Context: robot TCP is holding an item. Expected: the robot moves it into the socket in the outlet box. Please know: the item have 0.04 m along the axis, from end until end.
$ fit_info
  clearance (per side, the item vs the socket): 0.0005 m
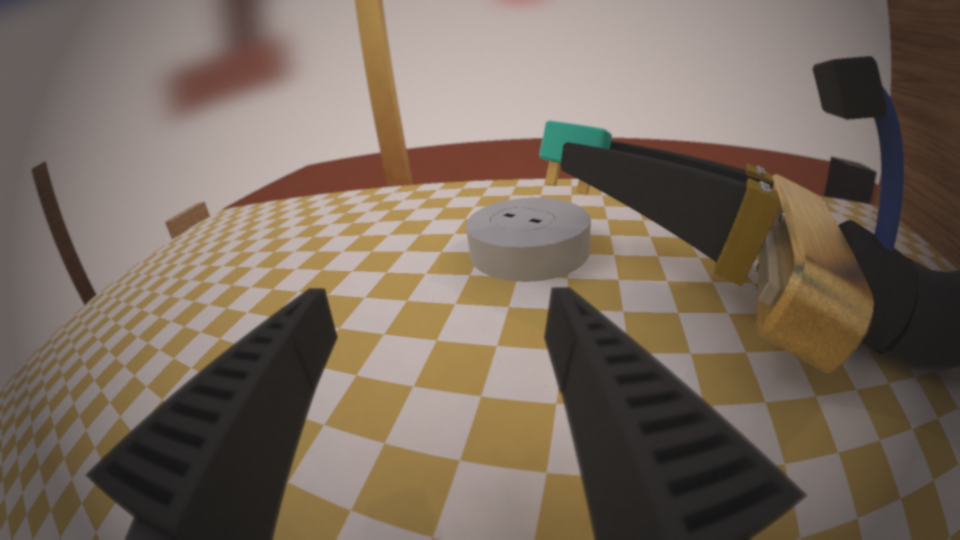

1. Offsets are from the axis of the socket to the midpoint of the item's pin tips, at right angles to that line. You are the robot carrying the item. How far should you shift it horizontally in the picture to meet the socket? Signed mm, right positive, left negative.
-29.3 mm
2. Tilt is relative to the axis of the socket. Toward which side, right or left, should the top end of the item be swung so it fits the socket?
left
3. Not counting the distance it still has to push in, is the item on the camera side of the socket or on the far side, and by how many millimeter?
On the camera side, 16.7 mm.
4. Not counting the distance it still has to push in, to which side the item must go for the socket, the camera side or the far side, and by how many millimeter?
To the far side, 16.7 mm.
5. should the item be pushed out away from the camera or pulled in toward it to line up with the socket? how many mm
pushed out away from the camera, 16.7 mm
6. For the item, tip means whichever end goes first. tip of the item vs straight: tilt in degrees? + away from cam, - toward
-14°
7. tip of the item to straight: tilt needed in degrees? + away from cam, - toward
+14°
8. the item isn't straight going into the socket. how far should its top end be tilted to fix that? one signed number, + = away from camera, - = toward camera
-14°
